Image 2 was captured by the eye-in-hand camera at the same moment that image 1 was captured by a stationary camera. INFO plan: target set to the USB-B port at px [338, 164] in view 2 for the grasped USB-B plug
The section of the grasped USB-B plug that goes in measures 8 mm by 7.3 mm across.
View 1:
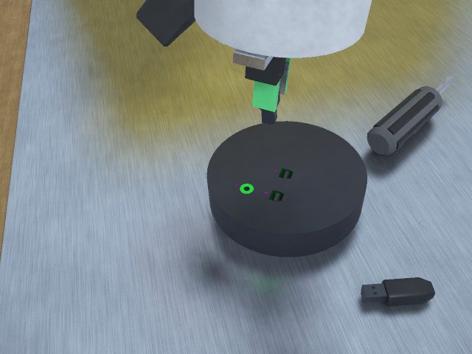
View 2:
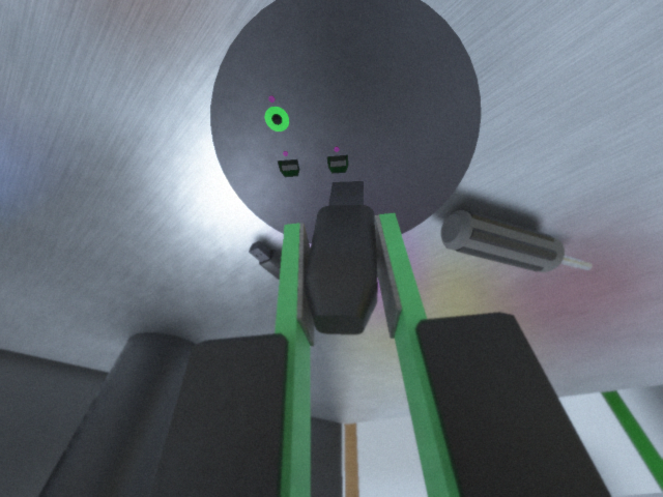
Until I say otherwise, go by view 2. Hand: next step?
Swing the grasped USB-B plug's rear end 3.9° to the right, pivoting on its leading end. Shift the grasped USB-B plug 3.2 mm to the left and 12.7 mm further from the camera. Then slide it straight in.
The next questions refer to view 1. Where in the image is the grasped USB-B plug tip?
(269, 119)
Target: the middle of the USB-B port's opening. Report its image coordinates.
(286, 173)
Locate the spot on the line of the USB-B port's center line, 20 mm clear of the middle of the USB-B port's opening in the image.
(287, 150)
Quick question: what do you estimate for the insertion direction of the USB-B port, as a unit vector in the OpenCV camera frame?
[0.04, 0.70, 0.71]
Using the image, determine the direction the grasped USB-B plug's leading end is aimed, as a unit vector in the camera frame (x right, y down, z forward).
[0.08, 0.66, 0.74]
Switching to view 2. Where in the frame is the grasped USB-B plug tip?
(348, 193)
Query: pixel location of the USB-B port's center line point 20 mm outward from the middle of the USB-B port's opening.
(338, 193)
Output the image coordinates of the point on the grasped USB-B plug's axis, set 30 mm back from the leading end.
(341, 285)
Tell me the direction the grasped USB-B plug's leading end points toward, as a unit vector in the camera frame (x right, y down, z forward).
[0.08, -0.72, 0.69]
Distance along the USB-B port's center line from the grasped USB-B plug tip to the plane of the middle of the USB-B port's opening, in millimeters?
37.8 mm
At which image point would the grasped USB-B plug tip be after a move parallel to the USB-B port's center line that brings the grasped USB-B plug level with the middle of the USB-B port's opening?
(345, 133)
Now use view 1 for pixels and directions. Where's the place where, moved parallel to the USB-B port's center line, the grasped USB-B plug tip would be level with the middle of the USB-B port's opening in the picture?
(269, 165)
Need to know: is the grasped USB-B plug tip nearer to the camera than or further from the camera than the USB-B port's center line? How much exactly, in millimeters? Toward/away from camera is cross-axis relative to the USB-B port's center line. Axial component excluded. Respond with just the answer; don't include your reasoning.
Further, 7.3 mm
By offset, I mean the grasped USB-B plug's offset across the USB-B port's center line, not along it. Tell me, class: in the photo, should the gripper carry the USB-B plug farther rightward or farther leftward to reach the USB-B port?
It should carry it farther rightward.
